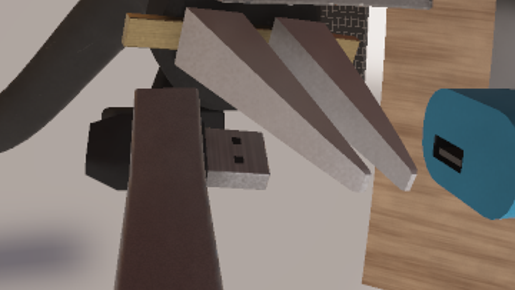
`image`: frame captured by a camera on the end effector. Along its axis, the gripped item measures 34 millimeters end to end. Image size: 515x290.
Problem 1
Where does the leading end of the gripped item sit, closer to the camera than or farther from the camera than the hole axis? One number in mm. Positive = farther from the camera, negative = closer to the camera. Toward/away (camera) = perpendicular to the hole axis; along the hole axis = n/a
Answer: 0.1

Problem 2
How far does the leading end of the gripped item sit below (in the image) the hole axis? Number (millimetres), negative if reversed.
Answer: -0.1

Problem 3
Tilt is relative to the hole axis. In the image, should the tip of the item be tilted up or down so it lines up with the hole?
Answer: up

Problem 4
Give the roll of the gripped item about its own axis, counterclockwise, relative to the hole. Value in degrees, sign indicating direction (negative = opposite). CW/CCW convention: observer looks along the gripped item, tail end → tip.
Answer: -27

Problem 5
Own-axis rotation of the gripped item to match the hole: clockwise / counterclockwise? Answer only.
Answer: Counterclockwise
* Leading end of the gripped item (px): (264, 160)
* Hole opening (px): (447, 153)
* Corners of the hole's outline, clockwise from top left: (434, 133), (464, 150), (460, 174), (432, 156)
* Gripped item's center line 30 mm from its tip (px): (109, 150)
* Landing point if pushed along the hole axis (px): (447, 152)
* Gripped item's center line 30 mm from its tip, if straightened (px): (109, 166)
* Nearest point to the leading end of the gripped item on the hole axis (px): (264, 161)
